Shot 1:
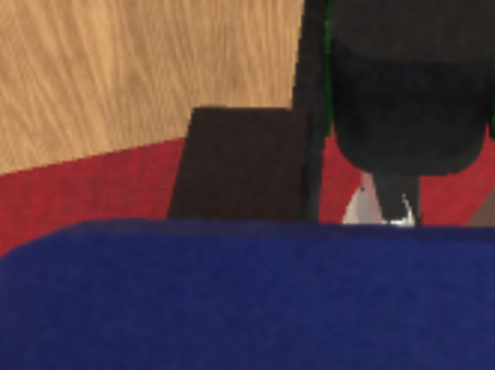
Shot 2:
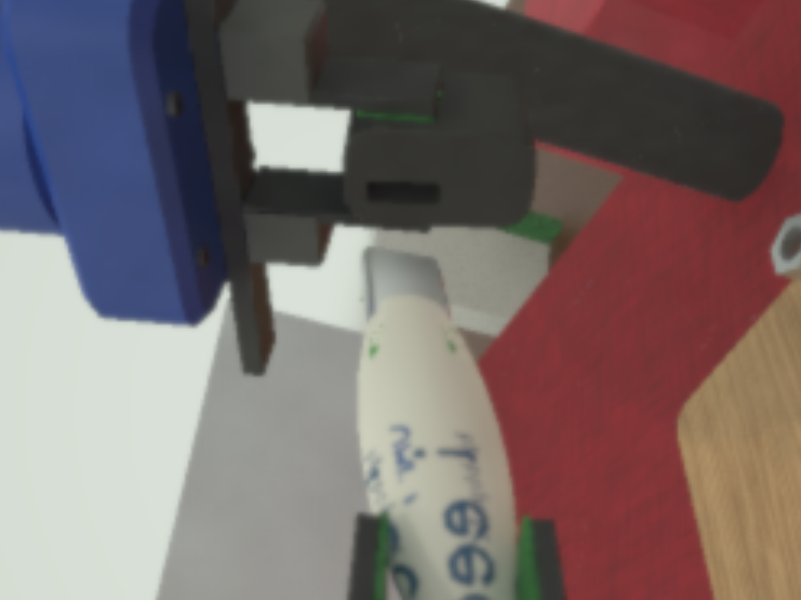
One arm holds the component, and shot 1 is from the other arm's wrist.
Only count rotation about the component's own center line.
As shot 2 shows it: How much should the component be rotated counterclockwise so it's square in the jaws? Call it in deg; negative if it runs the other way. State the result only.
15.9
